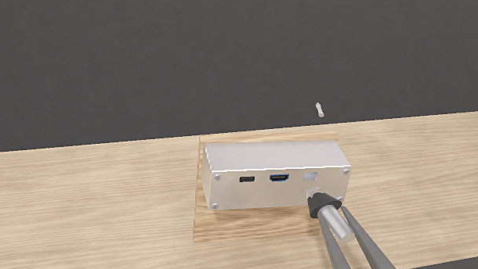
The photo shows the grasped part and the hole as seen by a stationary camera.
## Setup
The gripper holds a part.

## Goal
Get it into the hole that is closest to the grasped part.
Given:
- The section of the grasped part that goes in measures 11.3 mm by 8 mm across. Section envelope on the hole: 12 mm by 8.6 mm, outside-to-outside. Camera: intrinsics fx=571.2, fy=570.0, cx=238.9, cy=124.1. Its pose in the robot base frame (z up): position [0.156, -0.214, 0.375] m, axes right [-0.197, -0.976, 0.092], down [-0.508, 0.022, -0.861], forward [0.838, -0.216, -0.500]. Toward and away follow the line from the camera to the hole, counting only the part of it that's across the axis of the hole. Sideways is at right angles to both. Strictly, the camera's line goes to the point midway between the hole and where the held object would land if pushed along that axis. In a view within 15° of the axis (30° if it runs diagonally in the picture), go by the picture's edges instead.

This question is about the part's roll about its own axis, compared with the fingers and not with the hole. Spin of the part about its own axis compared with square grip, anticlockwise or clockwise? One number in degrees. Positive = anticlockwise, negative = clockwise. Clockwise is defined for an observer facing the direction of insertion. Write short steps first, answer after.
Across its tip, its midline runs from [306, 194] to [318, 189]
Square in the fingers, that would run from [306, 194] to [318, 189]
So it's rolled about 0°
Answer: 0
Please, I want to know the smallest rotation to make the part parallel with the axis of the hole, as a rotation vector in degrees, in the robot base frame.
[0, 2, -11]
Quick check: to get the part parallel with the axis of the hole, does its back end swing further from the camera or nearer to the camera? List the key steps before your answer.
Tip at [312, 192]
50 mm back along its center line: [344, 233]
If it were straight, that would be at [333, 233]
The difference has a component of 5.9 px further from the camera
At about 0.96 px/mm, that's 5.9 / 0.96 = 6.1 mm
Its back end leans asin(6.1 / 50) = 7° that way, so its tip points nearer to the camera
Answer: nearer
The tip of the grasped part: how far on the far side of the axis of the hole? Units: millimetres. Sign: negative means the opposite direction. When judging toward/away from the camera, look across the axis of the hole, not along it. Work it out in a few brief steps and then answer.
Tip at [312, 192], hole at [310, 176]
Gap along the axis ≈ 21.0 mm
Pushed straight in, it lands at [304, 176]
Its miss has a component of 2.2 px nearer to the camera
Scale that way ≈ 0.92 px/mm
Offset = 2.2 / 0.92 = 2.4 mm
Answer: -2.4
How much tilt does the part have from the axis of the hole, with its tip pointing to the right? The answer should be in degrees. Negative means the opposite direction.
-9
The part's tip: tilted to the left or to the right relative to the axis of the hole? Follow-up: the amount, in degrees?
9 deg left
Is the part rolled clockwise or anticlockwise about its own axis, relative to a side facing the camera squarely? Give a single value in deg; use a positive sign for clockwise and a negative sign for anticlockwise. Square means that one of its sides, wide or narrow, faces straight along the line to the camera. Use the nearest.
26
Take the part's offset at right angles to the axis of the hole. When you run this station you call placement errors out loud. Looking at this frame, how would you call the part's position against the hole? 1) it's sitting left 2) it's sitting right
1
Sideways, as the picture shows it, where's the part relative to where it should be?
Too far left
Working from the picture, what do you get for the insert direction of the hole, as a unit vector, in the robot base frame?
[1.00, 0.00, 0.00]
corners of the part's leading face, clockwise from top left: [306, 190], [318, 186], [318, 193], [306, 197]
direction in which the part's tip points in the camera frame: [-0.38, -0.52, 0.77]
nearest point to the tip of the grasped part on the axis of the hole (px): [318, 191]
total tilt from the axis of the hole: 11 deg
